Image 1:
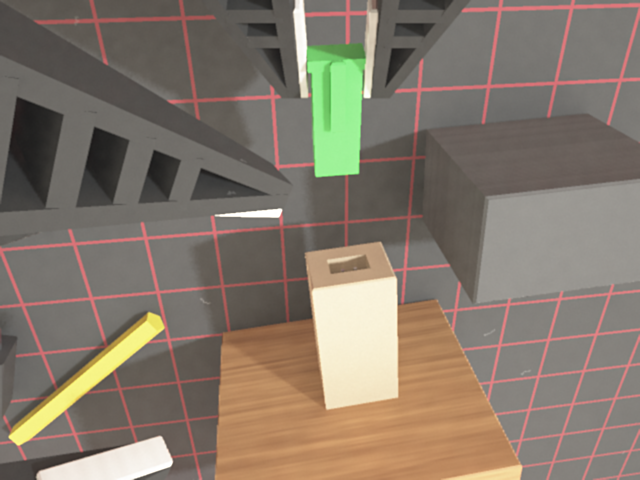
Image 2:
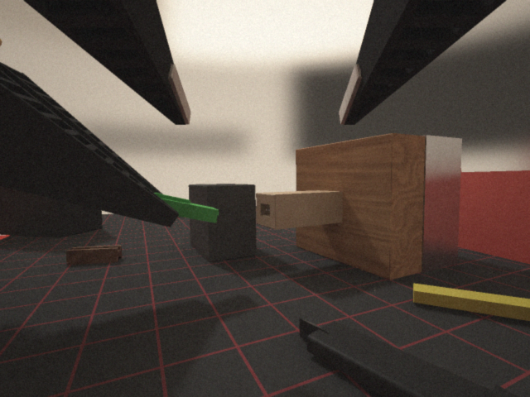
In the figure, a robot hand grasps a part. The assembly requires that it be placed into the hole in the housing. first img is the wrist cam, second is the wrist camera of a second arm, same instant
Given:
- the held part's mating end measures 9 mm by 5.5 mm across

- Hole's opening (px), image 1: [348, 264]
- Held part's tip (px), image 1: [335, 167]
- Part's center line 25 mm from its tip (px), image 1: [335, 58]
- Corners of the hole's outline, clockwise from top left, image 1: [327, 259], [365, 254], [370, 268], [330, 274]
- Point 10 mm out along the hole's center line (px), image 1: [346, 228]
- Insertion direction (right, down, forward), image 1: [0.07, 0.85, 0.53]
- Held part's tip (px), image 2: [214, 215]
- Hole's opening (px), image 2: [264, 210]
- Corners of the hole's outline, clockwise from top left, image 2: [260, 203], [269, 204], [269, 217], [260, 215]
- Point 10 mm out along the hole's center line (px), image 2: [245, 211]
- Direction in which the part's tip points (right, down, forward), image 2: [0.87, 0.21, 0.44]
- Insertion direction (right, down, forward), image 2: [0.88, -0.04, 0.47]
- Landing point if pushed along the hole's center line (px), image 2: [266, 211]
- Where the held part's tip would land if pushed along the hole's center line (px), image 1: [343, 263]
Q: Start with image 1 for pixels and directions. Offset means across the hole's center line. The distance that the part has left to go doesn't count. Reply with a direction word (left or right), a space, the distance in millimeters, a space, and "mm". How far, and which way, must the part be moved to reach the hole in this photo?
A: right 1.3 mm
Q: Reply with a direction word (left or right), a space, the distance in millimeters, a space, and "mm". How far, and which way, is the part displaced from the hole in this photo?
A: left 1.3 mm
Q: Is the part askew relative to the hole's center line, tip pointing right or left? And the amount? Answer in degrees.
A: Left, 4 deg
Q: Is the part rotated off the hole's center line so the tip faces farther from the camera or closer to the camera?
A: Farther
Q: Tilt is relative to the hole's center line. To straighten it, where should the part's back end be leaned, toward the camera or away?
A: It should be leaned away from the camera.
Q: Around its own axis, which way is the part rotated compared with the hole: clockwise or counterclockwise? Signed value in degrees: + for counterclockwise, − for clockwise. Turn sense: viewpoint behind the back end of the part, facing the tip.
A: -2
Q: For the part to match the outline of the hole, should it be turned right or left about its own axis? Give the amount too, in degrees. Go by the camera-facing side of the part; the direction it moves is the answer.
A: Right, 2 deg
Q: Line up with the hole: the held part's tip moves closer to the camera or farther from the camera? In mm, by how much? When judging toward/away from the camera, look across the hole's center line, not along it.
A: Closer, 0.2 mm
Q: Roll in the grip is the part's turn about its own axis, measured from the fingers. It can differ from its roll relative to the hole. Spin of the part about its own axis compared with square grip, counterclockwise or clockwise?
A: Counterclockwise
